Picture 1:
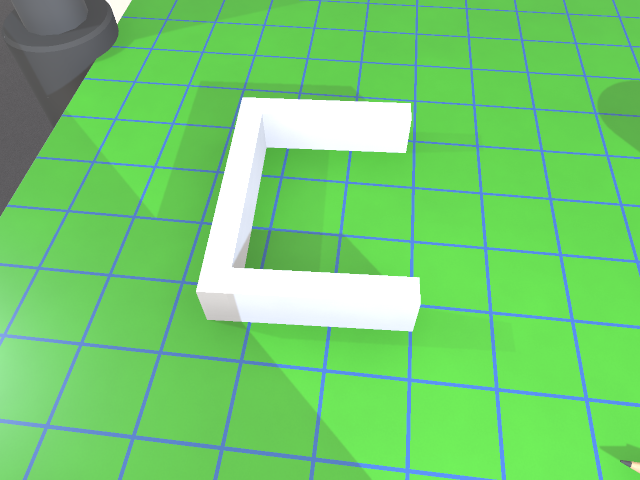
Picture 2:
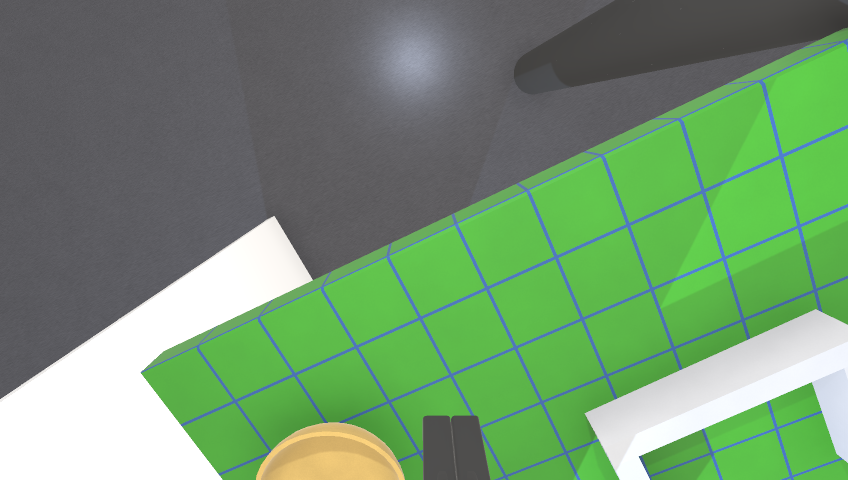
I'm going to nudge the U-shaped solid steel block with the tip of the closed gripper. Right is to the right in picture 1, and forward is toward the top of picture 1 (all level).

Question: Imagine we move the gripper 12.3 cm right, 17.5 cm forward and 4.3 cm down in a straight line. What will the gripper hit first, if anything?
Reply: Nothing
